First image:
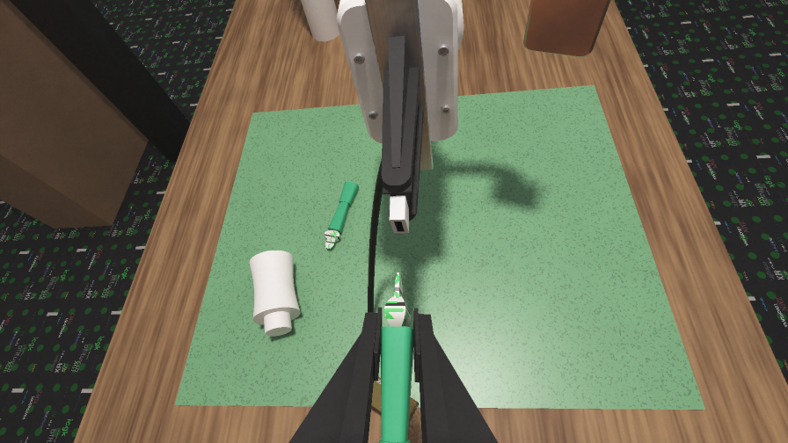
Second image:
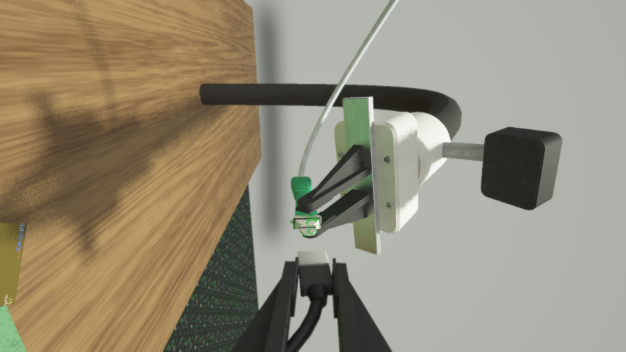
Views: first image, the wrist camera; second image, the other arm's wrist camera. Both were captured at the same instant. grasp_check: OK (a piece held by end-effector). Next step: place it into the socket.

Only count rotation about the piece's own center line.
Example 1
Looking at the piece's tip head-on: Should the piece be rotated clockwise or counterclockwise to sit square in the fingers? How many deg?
counterclockwise, 8 degrees
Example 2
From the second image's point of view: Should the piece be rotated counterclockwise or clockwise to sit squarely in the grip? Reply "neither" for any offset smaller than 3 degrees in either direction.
counterclockwise
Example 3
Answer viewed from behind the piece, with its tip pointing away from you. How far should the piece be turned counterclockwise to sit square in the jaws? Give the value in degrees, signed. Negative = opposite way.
-8
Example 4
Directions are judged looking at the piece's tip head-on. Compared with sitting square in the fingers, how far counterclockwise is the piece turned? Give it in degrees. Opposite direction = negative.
-8
